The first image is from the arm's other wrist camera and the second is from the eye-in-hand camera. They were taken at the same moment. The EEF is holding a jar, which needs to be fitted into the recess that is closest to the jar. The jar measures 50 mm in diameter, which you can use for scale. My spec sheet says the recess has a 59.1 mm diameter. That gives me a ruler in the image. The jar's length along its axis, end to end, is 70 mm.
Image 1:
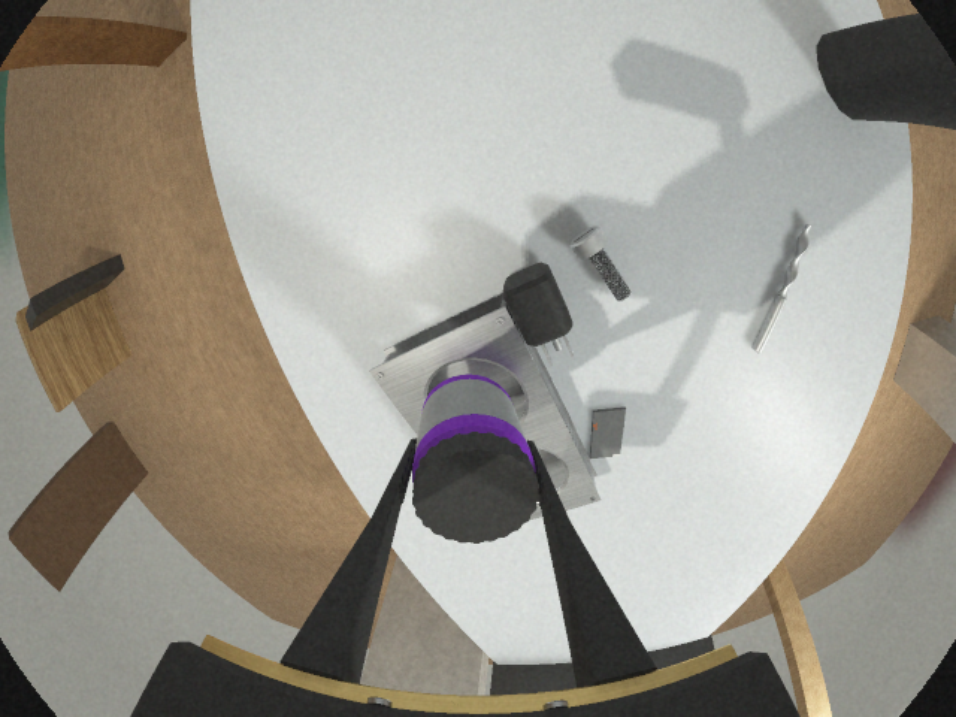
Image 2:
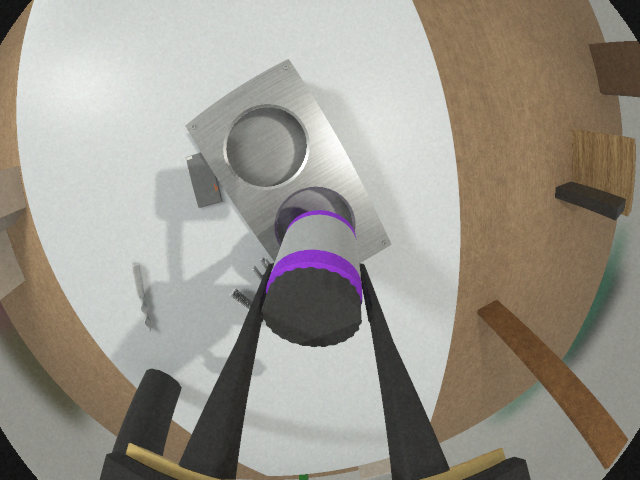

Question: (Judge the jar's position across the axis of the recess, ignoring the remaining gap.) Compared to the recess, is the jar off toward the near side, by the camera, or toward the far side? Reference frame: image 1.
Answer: Toward the near side, 4.3 mm.

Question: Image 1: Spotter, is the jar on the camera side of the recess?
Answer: Yes

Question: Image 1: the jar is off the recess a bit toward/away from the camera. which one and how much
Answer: toward, 4.3 mm

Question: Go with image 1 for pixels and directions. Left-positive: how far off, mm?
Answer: 2.8 mm

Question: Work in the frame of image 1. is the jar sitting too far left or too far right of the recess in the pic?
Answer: too far left

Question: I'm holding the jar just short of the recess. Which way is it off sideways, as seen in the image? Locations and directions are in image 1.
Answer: Left.

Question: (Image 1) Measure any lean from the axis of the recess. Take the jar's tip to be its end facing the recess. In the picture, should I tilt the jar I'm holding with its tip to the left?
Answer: No

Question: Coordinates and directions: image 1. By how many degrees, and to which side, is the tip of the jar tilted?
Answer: 8° to the left

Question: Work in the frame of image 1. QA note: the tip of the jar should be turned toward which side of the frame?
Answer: Right

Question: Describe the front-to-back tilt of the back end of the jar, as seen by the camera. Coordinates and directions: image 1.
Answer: Leaning toward the camera

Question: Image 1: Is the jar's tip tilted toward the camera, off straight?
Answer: No.
